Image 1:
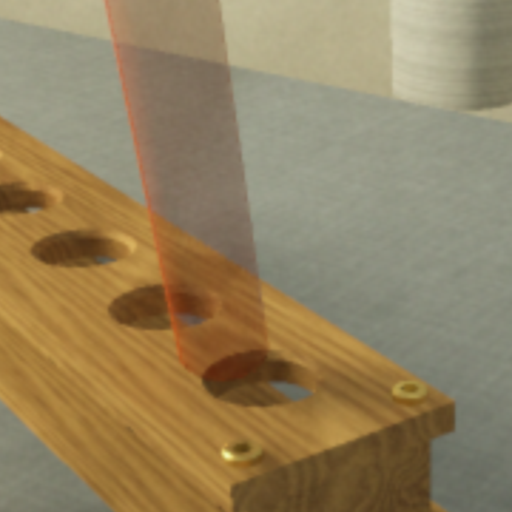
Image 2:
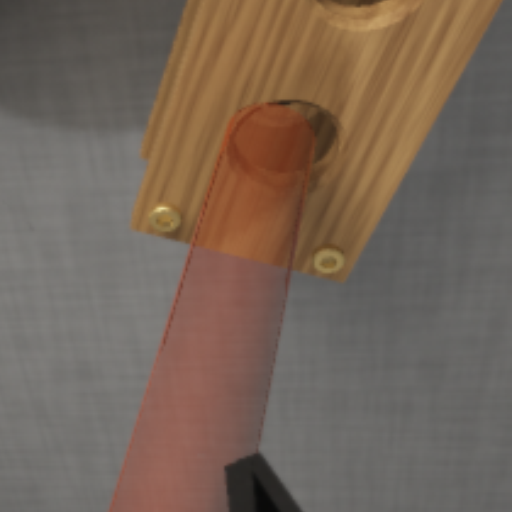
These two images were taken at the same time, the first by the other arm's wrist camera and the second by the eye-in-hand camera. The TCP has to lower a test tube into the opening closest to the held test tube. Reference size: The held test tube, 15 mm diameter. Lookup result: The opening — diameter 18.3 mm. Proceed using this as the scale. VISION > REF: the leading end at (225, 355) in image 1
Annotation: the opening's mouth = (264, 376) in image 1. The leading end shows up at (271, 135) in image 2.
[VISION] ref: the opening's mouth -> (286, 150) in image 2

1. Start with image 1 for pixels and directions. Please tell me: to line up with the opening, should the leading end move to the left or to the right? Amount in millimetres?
6.3 mm right

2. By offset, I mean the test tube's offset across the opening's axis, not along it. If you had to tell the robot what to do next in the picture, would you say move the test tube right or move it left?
I'd say move it right.

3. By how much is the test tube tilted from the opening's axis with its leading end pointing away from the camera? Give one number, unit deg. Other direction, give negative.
12

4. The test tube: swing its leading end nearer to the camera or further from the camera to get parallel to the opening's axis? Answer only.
nearer

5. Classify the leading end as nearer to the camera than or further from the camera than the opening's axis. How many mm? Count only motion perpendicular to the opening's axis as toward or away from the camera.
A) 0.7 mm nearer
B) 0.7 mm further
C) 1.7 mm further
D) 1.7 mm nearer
C

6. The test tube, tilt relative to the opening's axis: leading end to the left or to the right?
right
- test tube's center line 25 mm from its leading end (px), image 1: (203, 231)
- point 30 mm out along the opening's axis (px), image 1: (252, 210)
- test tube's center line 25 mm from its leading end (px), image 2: (245, 240)
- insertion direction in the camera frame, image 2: [0.10, -0.59, 0.80]
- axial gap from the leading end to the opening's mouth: 3.7 mm
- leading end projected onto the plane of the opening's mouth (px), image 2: (270, 123)
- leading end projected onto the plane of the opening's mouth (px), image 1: (226, 374)

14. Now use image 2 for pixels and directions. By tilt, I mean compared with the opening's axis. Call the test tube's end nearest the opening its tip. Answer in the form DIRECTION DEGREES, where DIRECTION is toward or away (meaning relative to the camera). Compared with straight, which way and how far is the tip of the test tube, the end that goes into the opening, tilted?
toward 4
